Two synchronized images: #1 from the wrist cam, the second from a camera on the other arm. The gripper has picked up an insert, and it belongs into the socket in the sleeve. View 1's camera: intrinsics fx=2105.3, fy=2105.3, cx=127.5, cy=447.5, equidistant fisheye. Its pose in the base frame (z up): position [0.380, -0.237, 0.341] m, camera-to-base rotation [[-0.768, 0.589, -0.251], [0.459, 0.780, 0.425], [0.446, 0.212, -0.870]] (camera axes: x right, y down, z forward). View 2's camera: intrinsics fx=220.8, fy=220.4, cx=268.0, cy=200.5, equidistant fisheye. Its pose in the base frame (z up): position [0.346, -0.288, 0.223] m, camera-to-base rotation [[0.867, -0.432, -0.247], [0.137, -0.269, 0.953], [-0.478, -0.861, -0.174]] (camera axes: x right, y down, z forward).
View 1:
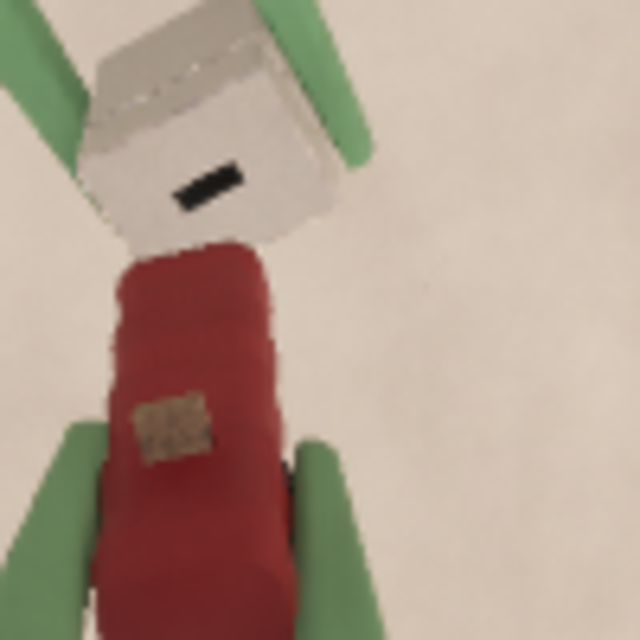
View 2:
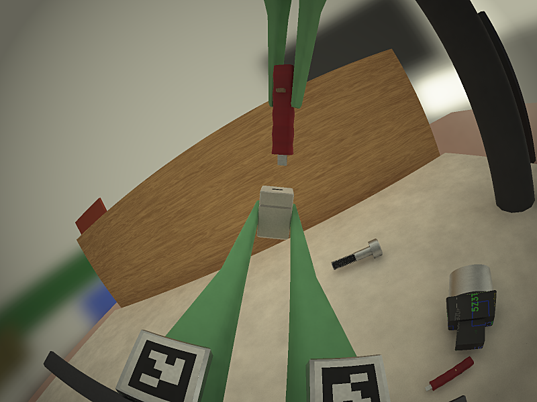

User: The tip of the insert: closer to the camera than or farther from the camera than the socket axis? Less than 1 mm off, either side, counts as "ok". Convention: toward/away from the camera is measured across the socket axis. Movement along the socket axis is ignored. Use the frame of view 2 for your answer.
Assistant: ok
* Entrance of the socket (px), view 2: (277, 189)
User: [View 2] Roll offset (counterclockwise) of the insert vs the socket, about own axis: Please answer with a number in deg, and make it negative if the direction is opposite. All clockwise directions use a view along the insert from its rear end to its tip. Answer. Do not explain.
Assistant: -17
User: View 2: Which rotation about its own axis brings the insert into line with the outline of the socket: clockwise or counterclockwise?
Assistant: Counterclockwise
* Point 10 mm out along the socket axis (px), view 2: (279, 169)
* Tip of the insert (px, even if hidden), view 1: (194, 271)
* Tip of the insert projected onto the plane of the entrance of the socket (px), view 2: (279, 189)
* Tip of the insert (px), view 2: (282, 165)
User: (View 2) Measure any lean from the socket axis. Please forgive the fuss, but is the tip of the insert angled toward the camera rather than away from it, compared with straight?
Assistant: No
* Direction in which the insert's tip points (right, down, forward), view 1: [0.03, -0.43, 0.90]
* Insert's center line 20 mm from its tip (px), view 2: (283, 123)
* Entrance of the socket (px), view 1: (208, 187)
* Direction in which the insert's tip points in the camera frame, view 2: [-0.02, 0.94, 0.33]
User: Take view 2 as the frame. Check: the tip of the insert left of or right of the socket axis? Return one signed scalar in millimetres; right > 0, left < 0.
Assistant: 1.2
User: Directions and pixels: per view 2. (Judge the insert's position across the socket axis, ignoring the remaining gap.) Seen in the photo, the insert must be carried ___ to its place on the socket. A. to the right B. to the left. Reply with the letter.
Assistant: B
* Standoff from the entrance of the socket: 11.9 mm
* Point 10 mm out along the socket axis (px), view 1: (205, 244)
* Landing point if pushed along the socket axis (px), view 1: (198, 201)
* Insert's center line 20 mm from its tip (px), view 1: (194, 391)
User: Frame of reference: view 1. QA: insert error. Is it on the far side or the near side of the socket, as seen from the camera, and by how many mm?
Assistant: Far side, 1.1 mm
